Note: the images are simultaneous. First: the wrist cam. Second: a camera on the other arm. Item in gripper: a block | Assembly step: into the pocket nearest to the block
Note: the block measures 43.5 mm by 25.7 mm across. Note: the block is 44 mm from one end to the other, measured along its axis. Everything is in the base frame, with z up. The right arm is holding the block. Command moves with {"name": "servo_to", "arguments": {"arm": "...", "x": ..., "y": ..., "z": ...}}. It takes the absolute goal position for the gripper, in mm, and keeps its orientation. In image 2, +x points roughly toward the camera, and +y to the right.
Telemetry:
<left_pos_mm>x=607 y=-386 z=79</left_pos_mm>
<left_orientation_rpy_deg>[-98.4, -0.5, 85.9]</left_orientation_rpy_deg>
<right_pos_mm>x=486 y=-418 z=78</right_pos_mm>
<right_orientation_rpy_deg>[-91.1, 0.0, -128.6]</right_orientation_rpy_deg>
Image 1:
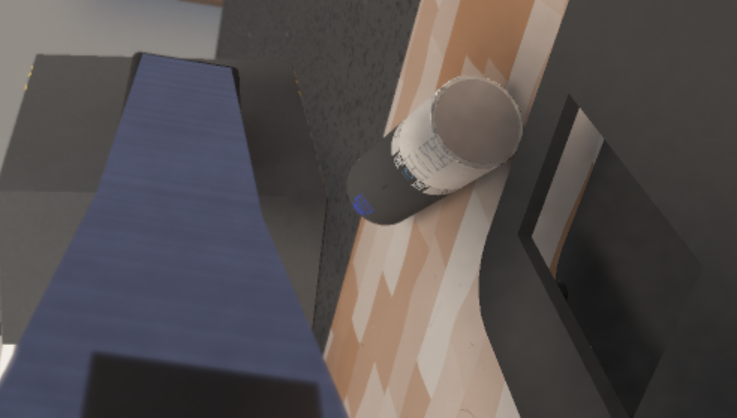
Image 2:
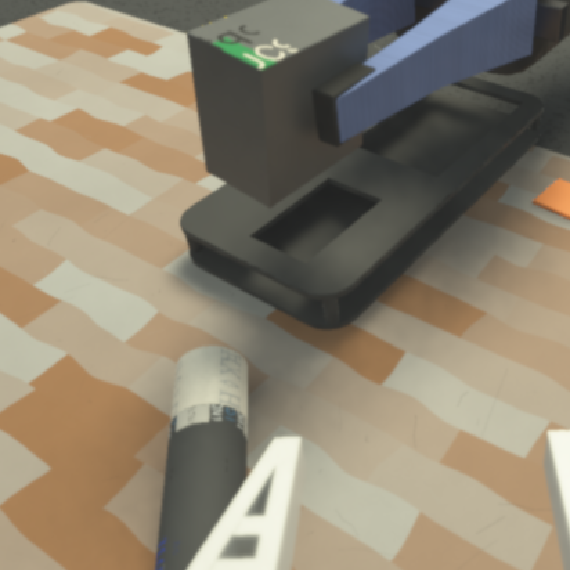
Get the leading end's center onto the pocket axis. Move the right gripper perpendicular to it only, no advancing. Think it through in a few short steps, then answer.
Now at x=486 y=-418 z=78
Move by x=-20 y=5 z=0
x: 486 - 20 = 466
y: -418 + 5 = -413
z: 78 + 0 = 78
Final answer: {"name": "servo_to", "arguments": {"arm": "right", "x": 466, "y": -413, "z": 78}}
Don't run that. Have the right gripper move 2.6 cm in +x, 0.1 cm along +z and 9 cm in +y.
{"name": "servo_to", "arguments": {"arm": "right", "x": 512, "y": -328, "z": 79}}
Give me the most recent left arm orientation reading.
[-98.4, -0.5, 85.9]
